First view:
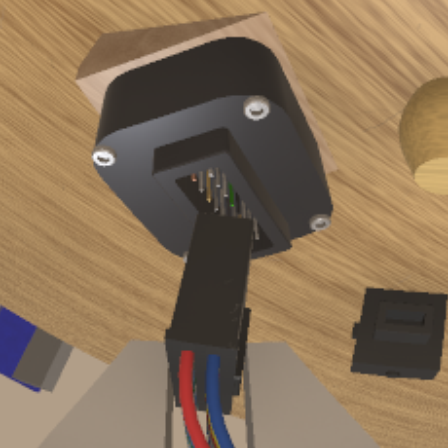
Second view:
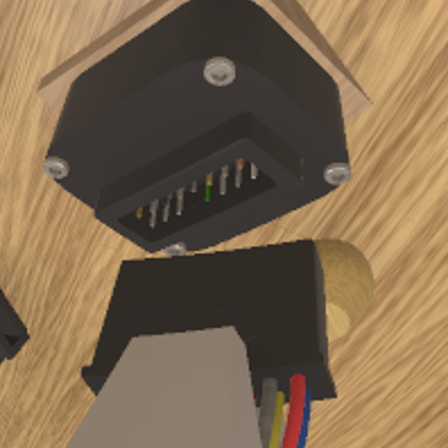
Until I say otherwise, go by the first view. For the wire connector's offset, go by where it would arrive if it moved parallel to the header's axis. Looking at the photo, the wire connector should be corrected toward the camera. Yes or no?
No
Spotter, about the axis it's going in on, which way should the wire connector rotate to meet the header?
Counterclockwise
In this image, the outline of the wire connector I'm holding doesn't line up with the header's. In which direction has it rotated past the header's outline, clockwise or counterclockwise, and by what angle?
Clockwise, 25°.
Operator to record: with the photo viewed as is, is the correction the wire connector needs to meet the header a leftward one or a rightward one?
Rightward
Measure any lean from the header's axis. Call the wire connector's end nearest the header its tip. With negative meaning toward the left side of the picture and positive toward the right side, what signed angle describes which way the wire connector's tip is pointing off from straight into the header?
+11°
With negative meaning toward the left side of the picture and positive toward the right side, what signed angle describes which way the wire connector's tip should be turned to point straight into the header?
-11°
